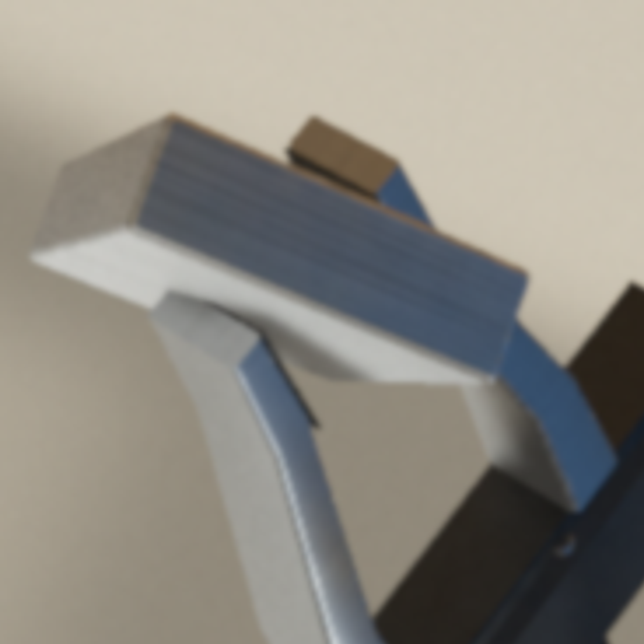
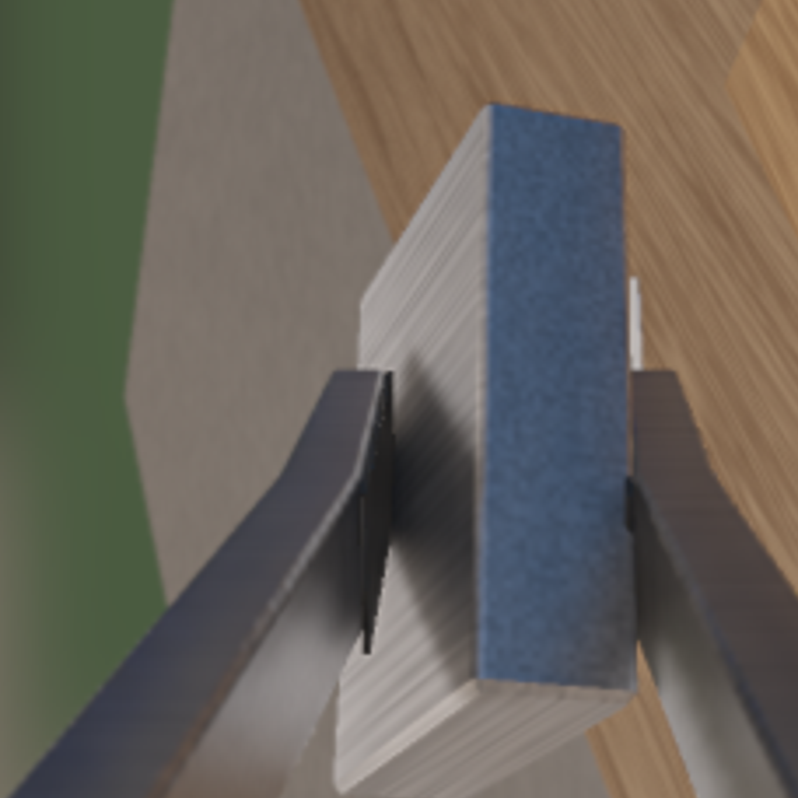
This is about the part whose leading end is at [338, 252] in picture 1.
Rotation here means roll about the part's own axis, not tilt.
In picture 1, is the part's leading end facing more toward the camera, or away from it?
toward
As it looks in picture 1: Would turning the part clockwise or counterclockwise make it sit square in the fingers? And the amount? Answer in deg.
clockwise, 19°
